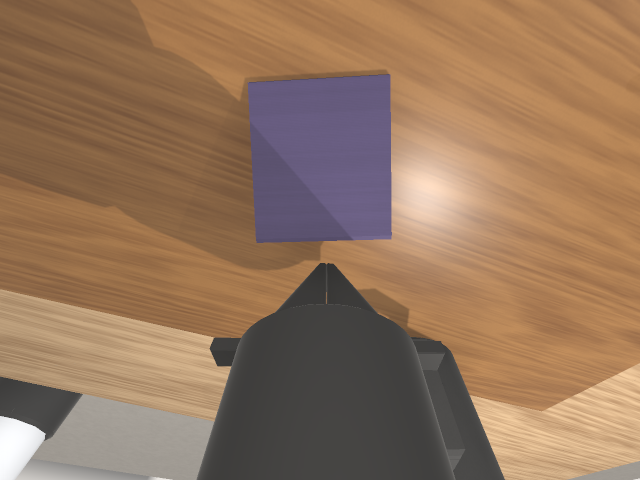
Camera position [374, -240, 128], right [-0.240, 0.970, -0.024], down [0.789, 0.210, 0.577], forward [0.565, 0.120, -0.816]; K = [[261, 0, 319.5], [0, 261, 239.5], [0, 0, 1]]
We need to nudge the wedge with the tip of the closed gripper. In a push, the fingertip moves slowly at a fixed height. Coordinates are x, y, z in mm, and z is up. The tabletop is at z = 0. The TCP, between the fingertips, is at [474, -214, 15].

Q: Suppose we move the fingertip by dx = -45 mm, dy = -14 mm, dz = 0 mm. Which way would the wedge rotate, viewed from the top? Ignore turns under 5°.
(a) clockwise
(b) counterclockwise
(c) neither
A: c

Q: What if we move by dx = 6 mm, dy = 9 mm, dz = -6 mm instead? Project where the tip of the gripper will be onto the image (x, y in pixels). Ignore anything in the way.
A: [337, 277]

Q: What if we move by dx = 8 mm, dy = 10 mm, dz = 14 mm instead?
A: [340, 305]

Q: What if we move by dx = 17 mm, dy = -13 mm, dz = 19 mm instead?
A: [296, 313]

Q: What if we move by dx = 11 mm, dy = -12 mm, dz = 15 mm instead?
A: [301, 301]
